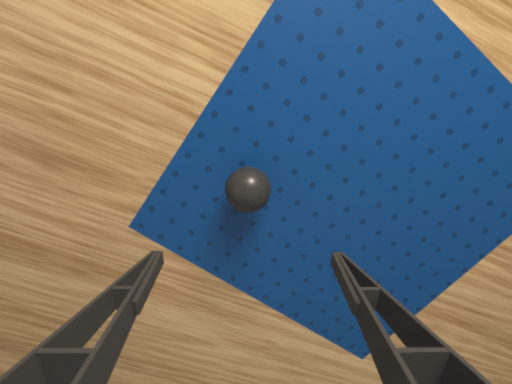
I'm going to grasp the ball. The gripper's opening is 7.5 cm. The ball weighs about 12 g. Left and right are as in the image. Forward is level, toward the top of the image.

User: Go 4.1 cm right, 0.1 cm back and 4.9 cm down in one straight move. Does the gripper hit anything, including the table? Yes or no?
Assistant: No
